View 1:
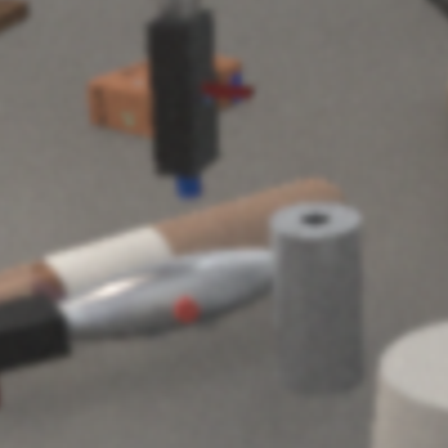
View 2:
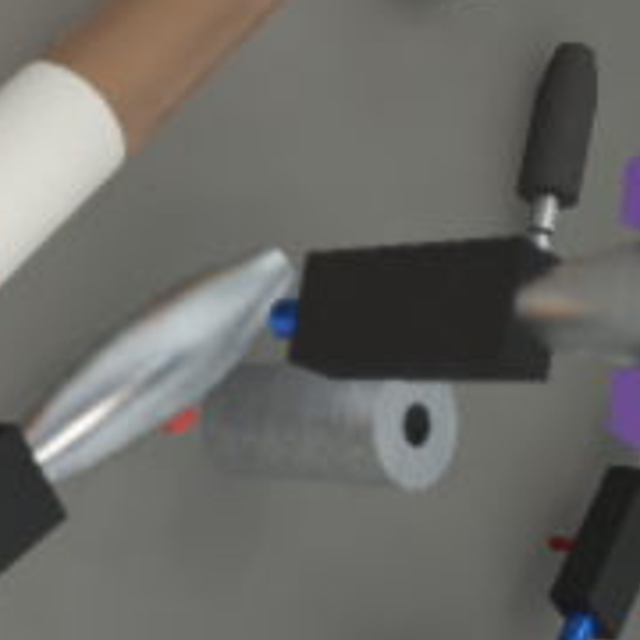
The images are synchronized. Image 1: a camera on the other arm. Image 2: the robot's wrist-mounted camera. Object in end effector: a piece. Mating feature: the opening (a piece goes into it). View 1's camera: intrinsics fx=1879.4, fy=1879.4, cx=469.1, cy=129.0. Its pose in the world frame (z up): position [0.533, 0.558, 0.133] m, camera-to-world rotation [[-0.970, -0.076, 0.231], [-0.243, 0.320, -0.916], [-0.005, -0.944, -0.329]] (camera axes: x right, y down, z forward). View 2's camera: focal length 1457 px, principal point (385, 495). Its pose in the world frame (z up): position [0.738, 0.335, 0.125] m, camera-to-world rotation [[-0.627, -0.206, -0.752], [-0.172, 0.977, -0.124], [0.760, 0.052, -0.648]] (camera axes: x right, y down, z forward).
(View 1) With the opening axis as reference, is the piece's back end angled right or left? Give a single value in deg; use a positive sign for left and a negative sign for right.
0

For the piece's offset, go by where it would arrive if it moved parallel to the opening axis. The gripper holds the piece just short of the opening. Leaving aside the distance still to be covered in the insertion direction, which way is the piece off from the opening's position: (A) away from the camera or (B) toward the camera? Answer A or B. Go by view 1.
A

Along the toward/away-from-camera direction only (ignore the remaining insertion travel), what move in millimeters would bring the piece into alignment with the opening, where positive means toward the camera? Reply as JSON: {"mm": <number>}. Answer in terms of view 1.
{"mm": 12.6}

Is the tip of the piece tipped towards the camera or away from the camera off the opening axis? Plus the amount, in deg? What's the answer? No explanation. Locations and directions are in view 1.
0°
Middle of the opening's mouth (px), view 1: (315, 219)
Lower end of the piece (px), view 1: (189, 194)
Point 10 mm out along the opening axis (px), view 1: (313, 157)
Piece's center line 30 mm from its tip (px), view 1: (179, 9)
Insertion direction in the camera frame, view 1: [0.00, 0.94, 0.33]
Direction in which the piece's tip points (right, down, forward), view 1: [0.00, 0.94, 0.33]
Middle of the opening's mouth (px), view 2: (417, 425)
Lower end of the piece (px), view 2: (283, 318)
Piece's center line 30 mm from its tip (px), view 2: (545, 308)
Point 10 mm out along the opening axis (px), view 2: (493, 427)
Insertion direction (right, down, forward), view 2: [-0.76, -0.05, 0.65]
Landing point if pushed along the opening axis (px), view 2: (282, 318)
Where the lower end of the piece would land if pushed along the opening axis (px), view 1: (189, 195)

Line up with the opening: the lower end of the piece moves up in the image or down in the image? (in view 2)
Down

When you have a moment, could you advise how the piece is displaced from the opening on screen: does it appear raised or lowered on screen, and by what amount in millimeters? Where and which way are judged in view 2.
Raised, 10.7 mm
